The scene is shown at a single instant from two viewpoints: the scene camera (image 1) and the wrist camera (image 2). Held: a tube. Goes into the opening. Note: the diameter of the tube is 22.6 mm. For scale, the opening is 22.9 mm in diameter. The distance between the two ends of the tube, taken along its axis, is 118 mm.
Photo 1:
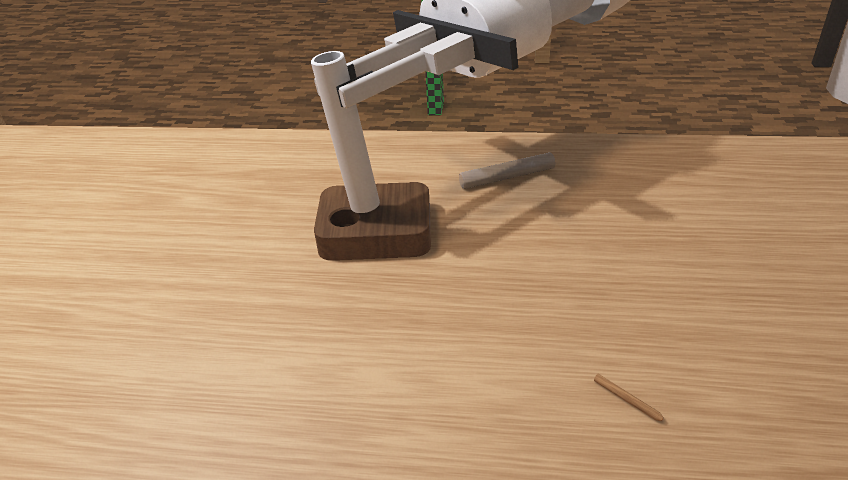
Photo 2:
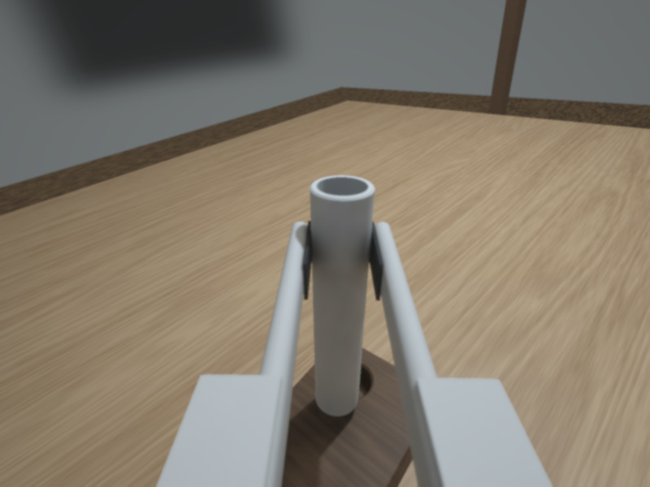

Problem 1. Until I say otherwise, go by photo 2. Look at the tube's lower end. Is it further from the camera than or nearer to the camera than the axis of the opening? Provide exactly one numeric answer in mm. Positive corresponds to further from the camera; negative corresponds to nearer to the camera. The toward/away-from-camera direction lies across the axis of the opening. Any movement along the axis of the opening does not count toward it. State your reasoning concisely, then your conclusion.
Photo 2: bottom at [336, 395], opening at [351, 379]
Photo 1: bottom at [365, 204], opening at [344, 216]
Let g be the gap along the axis, d the offset away from photo 2's camera, and s the offset to the right in photo 2
s ≈ -9.4 mm
In photo 2 it looks -7.1 mm out along the axis: 0.55 g + 0.83 d + 0.03 s = -7.1
In photo 1 it looks 6.8 mm out along the axis: 0.81 g - 0.33 d + 0.49 s = 6.8
Solving: g = 8.5 mm, d = -13.8 mm
Answer: -13.8

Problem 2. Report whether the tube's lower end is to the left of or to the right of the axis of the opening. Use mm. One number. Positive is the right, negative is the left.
-9.4

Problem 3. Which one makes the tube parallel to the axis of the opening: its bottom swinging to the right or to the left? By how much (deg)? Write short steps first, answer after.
Bottom at [336, 395]
50 mm back along its center line: [338, 327]
If it were straight, that would be at [326, 332]
The difference has a component of 12.5 px to the right
At about 2.23 px/mm, that's 12.5 / 2.23 = 5.6 mm
Its top leans asin(5.6 / 50) = 6° that way, so its bottom points to the left
Answer: 6° right

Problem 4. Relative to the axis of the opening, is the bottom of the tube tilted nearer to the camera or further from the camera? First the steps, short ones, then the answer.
Bottom at [336, 395]
50 mm back along its center line: [338, 327]
If it were straight, that would be at [326, 332]
The difference has a component of 4.1 px further from the camera
At about 1.73 px/mm, that's 4.1 / 1.73 = 2.4 mm
Its top leans asin(2.4 / 50) = 3° that way, so its bottom points nearer to the camera
Answer: Nearer
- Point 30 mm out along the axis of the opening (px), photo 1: [339, 184]
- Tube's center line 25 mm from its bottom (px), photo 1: [358, 176]
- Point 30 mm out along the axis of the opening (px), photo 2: [348, 346]
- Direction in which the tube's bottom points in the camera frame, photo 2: [0.00, 0.86, 0.52]
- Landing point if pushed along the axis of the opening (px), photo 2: [338, 404]
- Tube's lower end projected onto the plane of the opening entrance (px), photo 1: [366, 213]
